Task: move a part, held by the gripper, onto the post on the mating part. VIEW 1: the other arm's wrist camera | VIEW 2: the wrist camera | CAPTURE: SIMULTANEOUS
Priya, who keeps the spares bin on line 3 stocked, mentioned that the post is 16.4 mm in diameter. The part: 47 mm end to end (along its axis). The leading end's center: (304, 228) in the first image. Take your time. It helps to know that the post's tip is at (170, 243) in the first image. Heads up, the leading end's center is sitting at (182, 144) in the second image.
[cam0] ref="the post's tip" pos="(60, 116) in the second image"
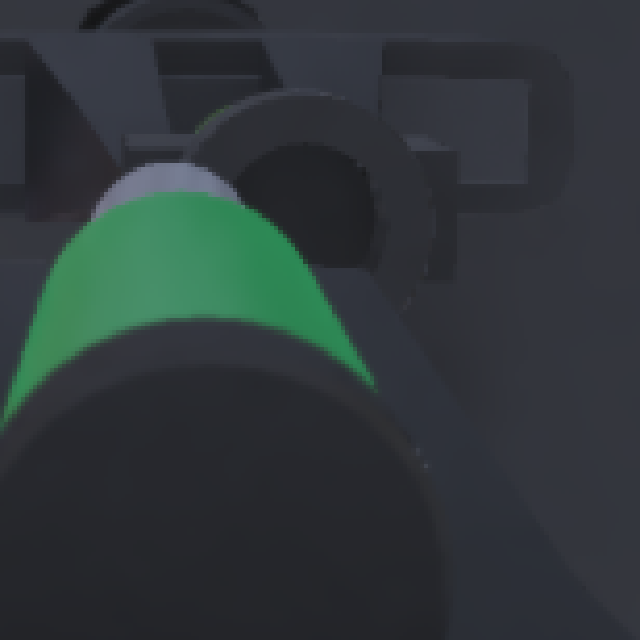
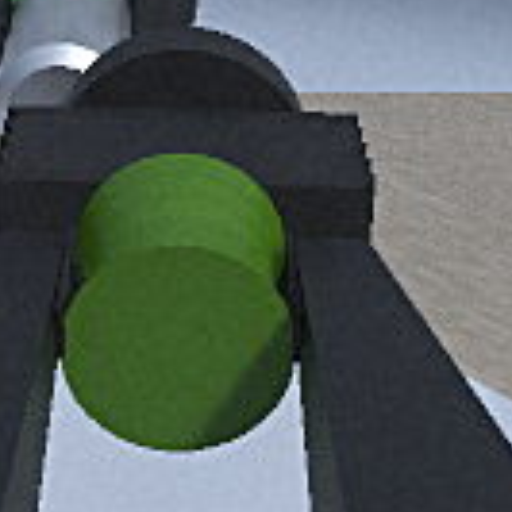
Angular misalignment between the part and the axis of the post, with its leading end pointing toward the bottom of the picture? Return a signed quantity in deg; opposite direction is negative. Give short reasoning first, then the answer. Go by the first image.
Leading end at (304, 228)
30 mm back along its center line: (270, 191)
If it were straight, that would be at (280, 191)
The difference has a component of 0.1 px toward the top of the picture
At about 8.17 px/mm, that's 0.1 / 8.17 = 0.0 mm
Its tail end leans asin(0.0 / 30) = 0° that way
Answer: 0

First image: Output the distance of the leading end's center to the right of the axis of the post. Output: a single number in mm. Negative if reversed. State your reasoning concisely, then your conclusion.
Leading end at (304, 228), post at (170, 243)
Gap along the axis ≈ 7.8 mm
Pushed straight on, it lands at (311, 240)
Its miss has a component of 141.5 px to the right
Scale that way ≈ 10.09 px/mm
Offset = 141.5 / 10.09 = 14.0 mm
Answer: 14.0
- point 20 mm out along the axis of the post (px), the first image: (167, 214)
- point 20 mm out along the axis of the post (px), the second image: (51, 183)
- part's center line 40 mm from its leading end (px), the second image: (178, 313)
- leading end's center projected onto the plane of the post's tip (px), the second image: (180, 119)

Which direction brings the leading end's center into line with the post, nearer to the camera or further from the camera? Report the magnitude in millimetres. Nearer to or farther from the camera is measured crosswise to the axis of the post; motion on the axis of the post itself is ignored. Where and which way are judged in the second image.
nearer, 0.1 mm
